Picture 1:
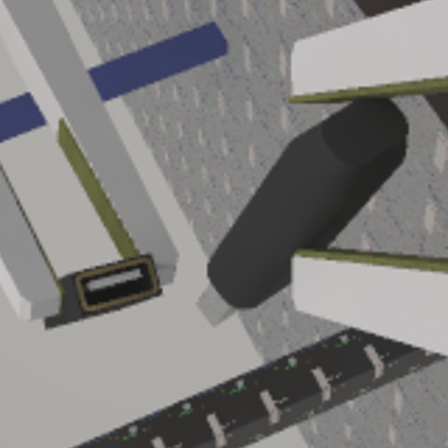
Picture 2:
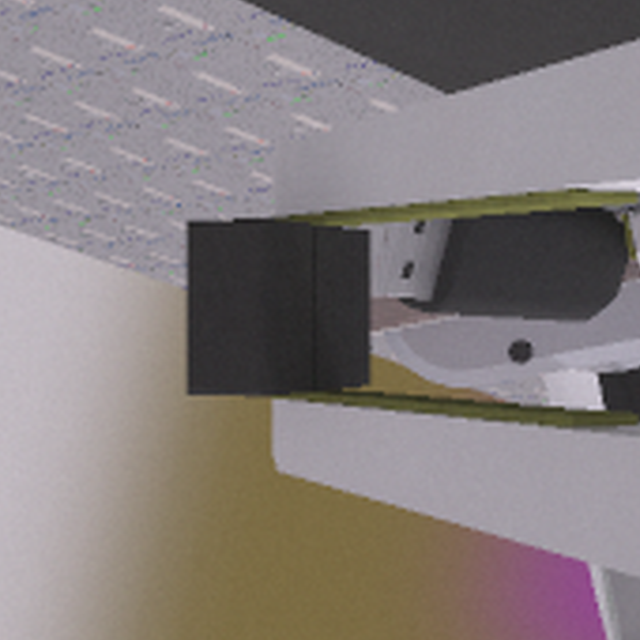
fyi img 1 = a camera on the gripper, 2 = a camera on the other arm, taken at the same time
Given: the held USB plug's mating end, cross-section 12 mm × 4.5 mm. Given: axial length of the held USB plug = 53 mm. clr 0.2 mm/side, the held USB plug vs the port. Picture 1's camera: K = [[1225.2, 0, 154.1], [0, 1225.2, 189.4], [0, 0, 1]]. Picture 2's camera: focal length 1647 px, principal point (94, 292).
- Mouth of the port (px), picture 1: (117, 284)
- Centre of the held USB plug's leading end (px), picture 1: (233, 295)
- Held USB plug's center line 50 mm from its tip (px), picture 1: (356, 140)
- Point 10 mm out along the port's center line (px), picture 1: (136, 276)
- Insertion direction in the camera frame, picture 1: [-0.34, 0.20, 0.92]
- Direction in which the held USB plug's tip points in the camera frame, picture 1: [-0.22, 0.43, 0.87]
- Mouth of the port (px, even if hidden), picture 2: (334, 307)
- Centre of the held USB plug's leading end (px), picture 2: (368, 239)
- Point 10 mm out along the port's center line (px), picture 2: (372, 307)
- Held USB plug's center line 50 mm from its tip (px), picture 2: (593, 263)
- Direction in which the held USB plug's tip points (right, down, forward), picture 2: [-0.72, -0.04, -0.69]
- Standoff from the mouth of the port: 27 mm
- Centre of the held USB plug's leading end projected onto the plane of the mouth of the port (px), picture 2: (265, 230)
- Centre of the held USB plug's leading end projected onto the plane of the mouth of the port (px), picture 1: (170, 315)
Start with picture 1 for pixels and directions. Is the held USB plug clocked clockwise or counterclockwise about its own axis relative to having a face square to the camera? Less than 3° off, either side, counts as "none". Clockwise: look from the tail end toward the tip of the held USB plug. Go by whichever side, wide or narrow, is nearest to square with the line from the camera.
Clockwise
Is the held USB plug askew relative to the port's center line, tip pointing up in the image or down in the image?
Down
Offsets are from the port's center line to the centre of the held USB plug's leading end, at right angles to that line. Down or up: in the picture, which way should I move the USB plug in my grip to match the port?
up
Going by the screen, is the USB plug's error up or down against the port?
The error is down on the screen.
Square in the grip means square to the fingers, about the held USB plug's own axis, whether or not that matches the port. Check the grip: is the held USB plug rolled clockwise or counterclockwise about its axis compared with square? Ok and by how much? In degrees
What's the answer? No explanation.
Counterclockwise, 31°
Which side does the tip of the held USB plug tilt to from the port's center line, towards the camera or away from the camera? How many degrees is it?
Away, 1°
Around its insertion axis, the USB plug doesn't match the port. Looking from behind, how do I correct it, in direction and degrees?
Clockwise by 17°
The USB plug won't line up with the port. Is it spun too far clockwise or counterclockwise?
It's spun 17° too far counterclockwise.
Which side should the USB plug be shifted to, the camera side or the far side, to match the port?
The camera side, 7 mm.
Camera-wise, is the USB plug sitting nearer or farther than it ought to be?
farther
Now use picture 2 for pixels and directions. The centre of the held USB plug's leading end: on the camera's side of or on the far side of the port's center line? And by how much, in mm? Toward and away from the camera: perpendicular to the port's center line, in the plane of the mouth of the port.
Far side, 8 mm
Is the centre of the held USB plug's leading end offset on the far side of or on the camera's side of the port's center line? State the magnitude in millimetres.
Far side, 8 mm
